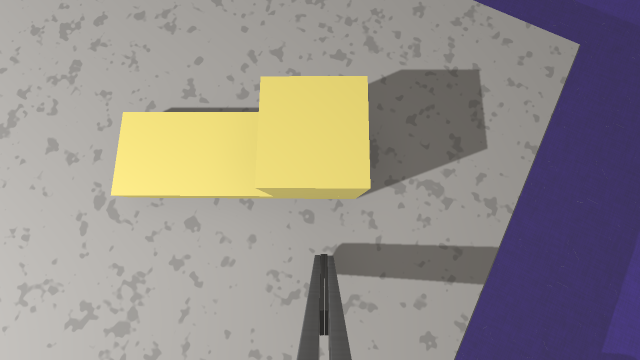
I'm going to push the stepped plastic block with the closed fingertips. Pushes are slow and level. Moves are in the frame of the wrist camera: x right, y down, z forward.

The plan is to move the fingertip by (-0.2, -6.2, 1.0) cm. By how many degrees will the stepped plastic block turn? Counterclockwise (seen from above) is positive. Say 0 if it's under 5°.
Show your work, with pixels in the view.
The push goes from (324, 264) to (321, 157).
In the view, it goes mostly up.
The center of mass is at (271, 150). Projected to the push's height, it's at (275, 157).
The push's line passes right of the center of mass.
Pushing up, right of the center of mass, turns it counterclockwise.
Answer: 20
